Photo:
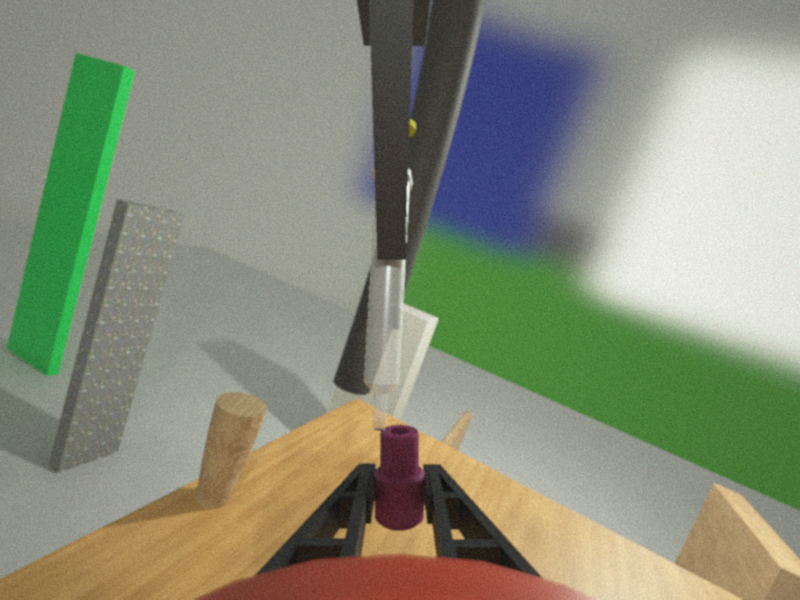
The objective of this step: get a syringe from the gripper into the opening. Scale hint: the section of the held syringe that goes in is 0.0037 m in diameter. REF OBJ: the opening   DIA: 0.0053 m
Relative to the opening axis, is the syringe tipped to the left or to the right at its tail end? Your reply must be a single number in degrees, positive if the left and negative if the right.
-2.9
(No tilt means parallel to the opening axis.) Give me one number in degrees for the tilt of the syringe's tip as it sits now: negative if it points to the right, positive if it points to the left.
+2.9°
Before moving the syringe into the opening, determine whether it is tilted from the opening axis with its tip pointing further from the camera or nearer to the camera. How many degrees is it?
nearer, 7.1 deg
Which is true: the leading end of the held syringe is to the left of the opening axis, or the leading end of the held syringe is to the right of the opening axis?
left
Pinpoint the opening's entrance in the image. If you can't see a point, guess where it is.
x=399, y=430
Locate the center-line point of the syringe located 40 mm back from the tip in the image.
x=387, y=280
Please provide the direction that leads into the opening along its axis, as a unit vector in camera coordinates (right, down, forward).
[-0.01, 1.00, 0.05]
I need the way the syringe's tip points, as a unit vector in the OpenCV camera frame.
[-0.05, 1.00, -0.08]
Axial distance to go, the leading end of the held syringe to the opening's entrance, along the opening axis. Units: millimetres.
0.3 mm
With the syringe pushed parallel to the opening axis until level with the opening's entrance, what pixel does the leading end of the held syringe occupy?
x=378, y=430
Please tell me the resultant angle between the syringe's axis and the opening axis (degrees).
7.7 deg
